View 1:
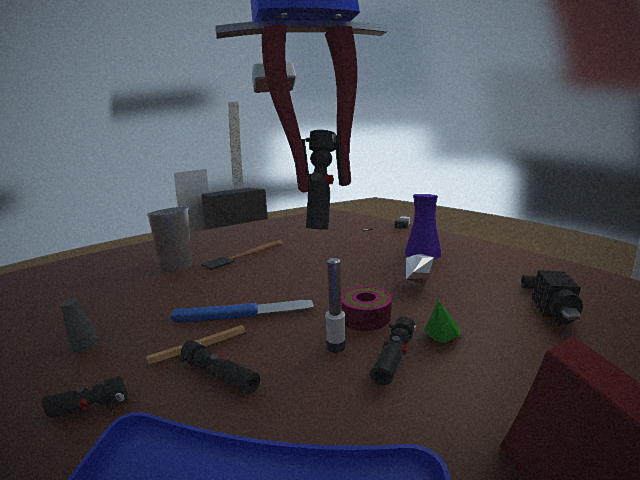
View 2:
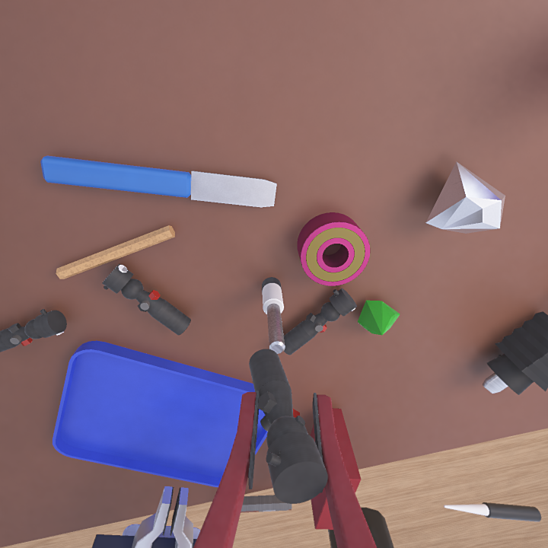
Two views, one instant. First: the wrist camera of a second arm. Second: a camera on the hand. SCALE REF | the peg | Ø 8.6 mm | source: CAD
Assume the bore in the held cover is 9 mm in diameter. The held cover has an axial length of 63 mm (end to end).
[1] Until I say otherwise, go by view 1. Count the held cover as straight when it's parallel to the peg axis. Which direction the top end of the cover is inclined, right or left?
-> It is inclined to the right.

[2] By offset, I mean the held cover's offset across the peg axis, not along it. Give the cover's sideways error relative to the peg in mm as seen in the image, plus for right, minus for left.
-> -10.0 mm

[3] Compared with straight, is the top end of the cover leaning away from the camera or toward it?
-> Away

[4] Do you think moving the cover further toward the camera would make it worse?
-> No

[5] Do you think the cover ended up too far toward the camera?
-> No
